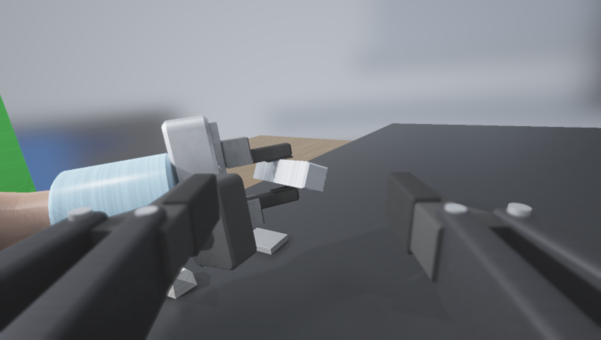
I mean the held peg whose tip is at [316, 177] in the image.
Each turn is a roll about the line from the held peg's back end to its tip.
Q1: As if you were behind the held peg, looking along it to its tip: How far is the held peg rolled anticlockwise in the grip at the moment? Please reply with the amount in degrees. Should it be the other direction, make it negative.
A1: 26
